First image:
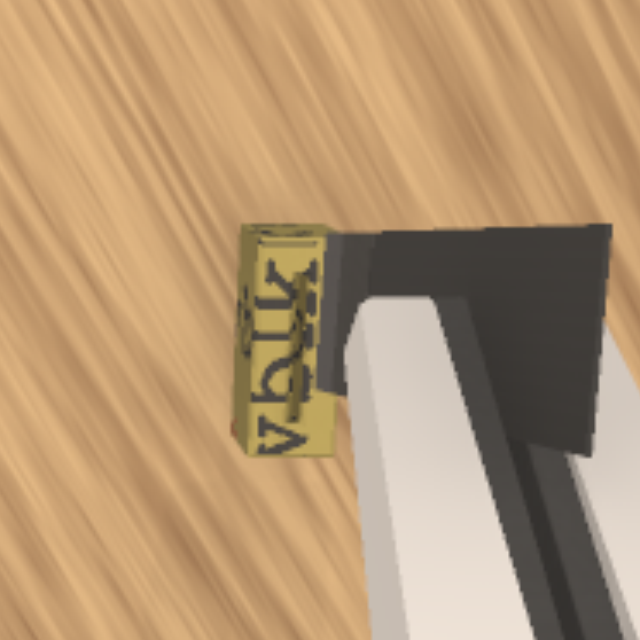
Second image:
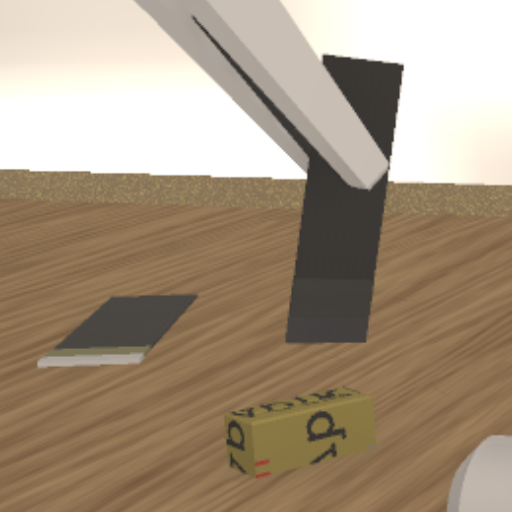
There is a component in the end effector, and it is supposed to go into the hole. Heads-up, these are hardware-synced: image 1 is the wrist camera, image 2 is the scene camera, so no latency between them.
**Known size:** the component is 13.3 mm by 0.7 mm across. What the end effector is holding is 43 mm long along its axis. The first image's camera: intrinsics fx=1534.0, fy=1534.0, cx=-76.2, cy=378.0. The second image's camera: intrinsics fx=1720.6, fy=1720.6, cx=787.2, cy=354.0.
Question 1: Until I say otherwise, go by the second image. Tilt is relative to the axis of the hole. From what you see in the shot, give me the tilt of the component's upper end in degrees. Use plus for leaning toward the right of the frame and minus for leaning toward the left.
11°

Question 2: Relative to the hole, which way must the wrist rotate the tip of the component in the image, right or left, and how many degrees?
Right, 11 degrees

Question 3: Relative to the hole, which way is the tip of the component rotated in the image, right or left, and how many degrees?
Left, 11 degrees

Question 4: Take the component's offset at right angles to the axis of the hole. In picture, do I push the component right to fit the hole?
No

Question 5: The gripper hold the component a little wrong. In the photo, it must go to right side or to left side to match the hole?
Left side

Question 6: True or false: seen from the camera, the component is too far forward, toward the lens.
False
